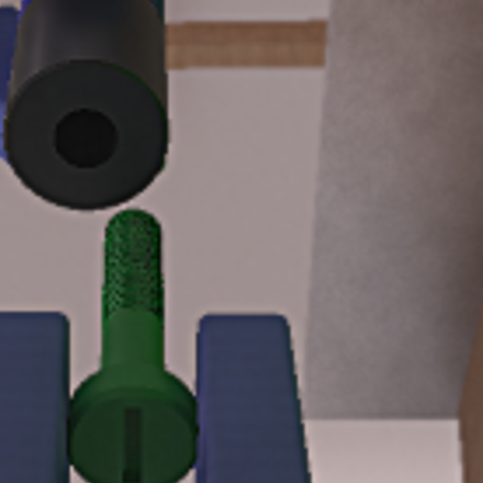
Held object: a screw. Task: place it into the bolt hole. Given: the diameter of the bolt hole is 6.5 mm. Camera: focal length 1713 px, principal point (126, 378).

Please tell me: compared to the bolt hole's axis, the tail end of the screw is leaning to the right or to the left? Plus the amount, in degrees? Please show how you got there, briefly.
Leading end at (133, 232)
30 mm back along its center line: (132, 398)
If it were straight, that would be at (132, 398)
The difference has a component of 0.0 px to the left
At about 11.53 px/mm, that's 0.0 / 11.53 = 0.0 mm
Its tail end leans asin(0.0 / 30) = 0° that way
So: 0 degrees
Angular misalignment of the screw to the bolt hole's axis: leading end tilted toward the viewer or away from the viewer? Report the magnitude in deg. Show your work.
If it were straight, the screw would be seen about 29° from end-on
It's seen about 29° from end-on
Its tail end leans 29 - 29 = 0°
So: 0 degrees
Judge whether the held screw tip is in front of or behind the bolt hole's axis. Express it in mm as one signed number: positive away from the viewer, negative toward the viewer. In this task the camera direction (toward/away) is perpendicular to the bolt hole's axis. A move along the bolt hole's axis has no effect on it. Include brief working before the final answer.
Leading end at (133, 232), bolt hole at (85, 138)
Gap along the axis ≈ 1.7 mm
Pushed straight in, it lands at (133, 224)
Its miss has a component of 84.4 px away from the viewer
Scale that way ≈ 8.91 px/mm
Offset = 84.4 / 8.91 = 9.5 mm
So: 9.5
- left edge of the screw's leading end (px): (104, 232)
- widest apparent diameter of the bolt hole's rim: 65 px
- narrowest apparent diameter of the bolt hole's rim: 59 px
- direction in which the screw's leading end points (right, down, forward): [0.01, -0.55, 0.83]
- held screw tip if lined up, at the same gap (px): (85, 146)
